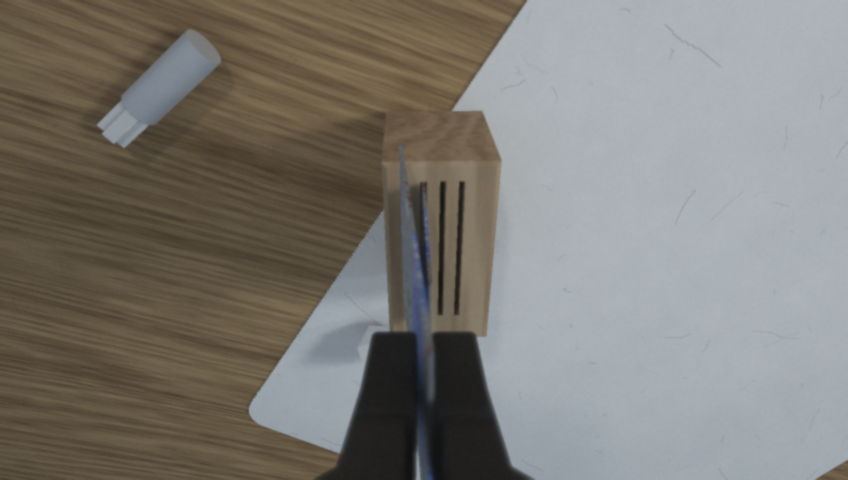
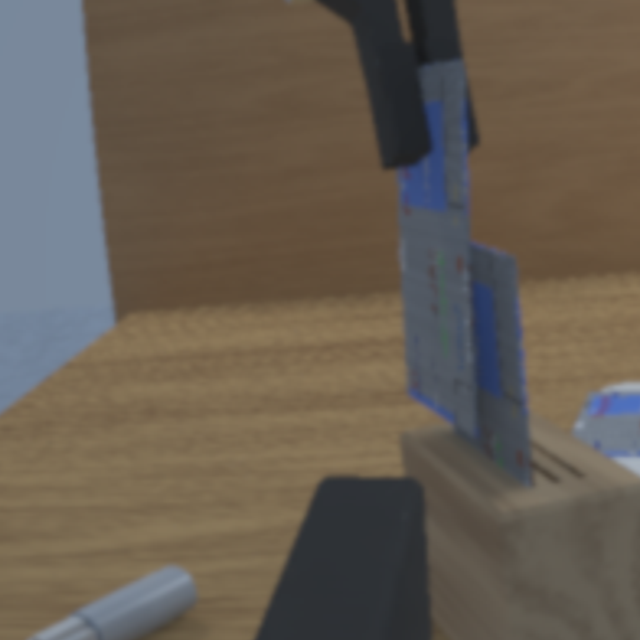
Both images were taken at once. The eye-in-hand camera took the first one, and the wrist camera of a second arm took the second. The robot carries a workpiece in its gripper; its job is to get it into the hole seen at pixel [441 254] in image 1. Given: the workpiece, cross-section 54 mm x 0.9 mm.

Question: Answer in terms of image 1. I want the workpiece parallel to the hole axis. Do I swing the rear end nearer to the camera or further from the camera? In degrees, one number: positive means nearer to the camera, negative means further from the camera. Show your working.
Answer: If it were straight, the workpiece would be seen about 31° from end-on
It's seen about 29° from end-on
Its rear end leans 31 - 29 = 2° nearer to the camera, so its tip points further from the camera
Answer: -2
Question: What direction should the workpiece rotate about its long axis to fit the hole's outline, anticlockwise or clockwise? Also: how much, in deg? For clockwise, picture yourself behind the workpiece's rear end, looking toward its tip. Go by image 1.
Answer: 0°
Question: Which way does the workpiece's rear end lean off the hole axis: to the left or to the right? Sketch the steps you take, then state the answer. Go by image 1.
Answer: Tip at (402, 226)
50 mm back along its center line: (414, 330)
If it were straight, that would be at (402, 335)
The difference has a component of 12.7 px to the right
At about 4.3 px/mm, that's 12.7 / 4.3 = 3.0 mm
Its rear end leans asin(3.0 / 50) = 3° that way, so its tip points to the left
Answer: Right
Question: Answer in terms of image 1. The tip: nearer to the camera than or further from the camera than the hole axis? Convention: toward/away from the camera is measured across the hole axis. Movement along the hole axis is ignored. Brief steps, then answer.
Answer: Image 1: tip at (402, 226), hole at (441, 254)
Image 2: tip at (439, 414), hole at (513, 450)
Let g be the gap along the axis, d the offset away from image 1's camera, and s the offset to the right in image 1
s ≈ -12.0 mm
In image 1 it looks -10.0 mm out along the axis: 0.56 g + 0.83 d + 0.05 s = -10.0
In image 2 it looks 10.3 mm out along the axis: 0.95 g - 0.28 d + 0.12 s = 10.3
Solving: g = 7.5 mm, d = -16.4 mm
Answer: Nearer
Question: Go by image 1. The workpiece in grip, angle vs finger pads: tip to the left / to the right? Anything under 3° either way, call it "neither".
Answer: Left
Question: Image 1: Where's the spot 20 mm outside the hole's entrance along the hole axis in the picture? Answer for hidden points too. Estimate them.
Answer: (445, 290)
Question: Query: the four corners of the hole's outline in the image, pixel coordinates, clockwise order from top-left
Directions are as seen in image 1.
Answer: (439, 183), (445, 183), (442, 314), (437, 314)
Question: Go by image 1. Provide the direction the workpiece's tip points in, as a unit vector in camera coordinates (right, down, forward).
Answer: [-0.09, -0.51, 0.86]
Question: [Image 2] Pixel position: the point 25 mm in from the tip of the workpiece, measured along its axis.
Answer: (435, 315)
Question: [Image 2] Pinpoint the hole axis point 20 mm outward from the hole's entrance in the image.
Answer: (506, 370)
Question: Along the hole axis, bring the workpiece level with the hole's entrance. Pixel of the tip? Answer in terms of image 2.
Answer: (442, 443)
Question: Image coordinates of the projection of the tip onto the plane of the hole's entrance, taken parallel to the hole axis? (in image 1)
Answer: (403, 214)
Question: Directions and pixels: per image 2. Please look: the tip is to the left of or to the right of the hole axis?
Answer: Left
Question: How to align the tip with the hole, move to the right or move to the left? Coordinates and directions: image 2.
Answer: Right
